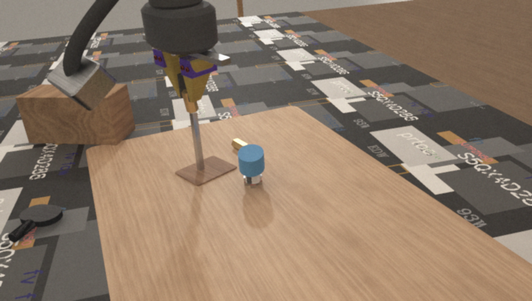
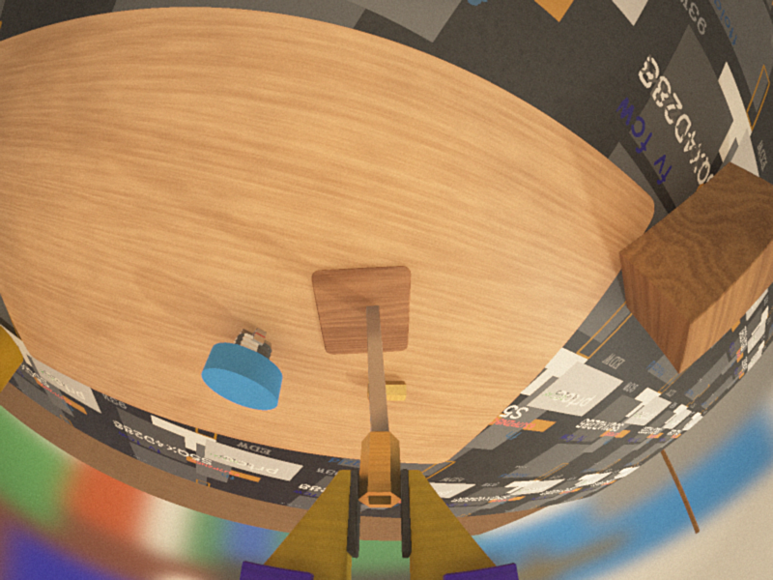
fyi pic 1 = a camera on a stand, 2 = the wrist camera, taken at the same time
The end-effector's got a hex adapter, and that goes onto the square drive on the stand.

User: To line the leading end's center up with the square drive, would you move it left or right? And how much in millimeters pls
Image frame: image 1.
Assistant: 0.1 mm right
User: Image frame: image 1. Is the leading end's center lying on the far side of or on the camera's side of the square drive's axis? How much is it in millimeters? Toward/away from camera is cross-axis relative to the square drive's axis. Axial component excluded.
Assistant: 0.1 mm to the camera's side
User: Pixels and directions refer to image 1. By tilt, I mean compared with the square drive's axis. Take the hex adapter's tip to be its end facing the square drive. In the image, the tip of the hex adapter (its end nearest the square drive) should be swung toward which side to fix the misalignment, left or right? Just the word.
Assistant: left
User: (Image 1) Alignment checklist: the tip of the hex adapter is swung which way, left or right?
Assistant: right
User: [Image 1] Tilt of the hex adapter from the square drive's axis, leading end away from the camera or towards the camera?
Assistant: Away
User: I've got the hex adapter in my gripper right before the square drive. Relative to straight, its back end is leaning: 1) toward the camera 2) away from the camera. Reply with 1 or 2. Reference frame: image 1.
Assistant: 1
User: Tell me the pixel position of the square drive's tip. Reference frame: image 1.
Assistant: [193, 112]
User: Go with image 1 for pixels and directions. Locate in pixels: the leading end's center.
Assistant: [192, 110]
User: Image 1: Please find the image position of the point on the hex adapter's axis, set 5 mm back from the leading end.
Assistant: [191, 106]
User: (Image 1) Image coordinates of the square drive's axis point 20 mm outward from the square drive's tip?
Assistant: [190, 94]
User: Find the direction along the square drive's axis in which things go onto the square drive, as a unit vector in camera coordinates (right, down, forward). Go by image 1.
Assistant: [0.06, 0.90, 0.43]
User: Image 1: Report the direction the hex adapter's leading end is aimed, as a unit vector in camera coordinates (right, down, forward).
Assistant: [0.15, 0.81, 0.57]
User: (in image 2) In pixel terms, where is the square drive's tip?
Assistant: [380, 435]
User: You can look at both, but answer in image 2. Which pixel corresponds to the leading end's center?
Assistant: [380, 440]
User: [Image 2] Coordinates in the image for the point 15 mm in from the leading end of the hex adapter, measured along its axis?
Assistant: [380, 477]
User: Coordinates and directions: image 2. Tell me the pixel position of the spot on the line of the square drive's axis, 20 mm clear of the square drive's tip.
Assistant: [384, 489]
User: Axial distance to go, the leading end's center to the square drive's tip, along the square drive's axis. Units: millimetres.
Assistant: 2.2 mm
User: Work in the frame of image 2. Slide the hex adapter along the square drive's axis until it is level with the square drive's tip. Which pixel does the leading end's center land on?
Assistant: [380, 435]
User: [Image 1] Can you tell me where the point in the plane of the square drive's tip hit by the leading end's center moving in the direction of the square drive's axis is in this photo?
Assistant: [193, 112]
